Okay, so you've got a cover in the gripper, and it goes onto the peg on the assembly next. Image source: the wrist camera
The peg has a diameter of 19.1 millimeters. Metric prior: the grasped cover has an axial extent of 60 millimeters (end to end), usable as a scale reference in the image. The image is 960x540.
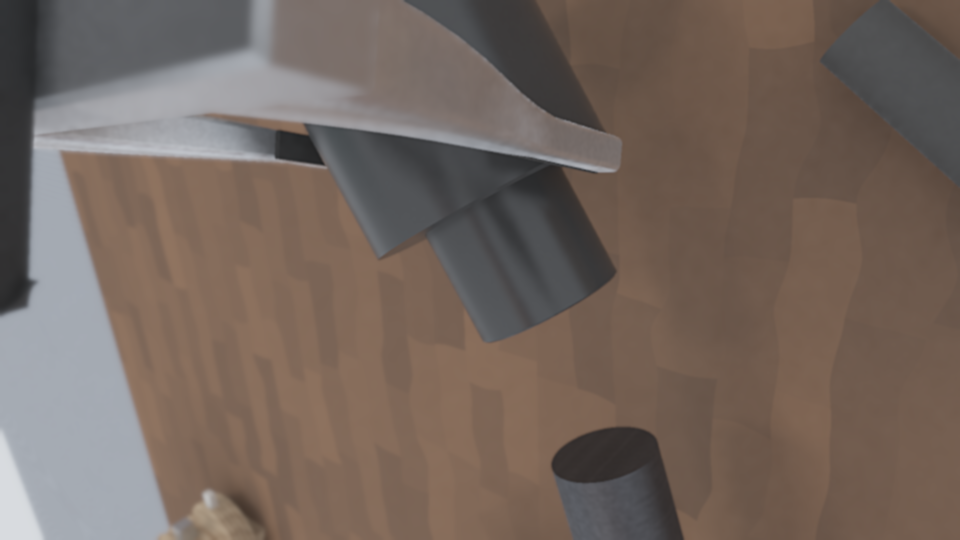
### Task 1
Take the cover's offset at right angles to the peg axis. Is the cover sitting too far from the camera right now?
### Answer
No
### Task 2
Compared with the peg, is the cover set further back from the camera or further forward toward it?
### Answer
Further forward
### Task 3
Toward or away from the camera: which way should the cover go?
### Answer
Away from the camera
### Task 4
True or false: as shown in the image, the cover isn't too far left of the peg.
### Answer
False
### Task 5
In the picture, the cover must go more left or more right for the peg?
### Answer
More right
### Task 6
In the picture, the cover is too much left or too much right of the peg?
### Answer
Too much left
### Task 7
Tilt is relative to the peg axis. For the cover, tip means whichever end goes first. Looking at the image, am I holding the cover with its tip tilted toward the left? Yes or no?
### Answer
No
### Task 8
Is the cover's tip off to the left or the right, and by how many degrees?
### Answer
The right, 12°
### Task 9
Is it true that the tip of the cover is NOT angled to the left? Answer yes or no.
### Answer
yes
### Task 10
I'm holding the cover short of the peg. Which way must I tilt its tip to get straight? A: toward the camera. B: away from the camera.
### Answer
B
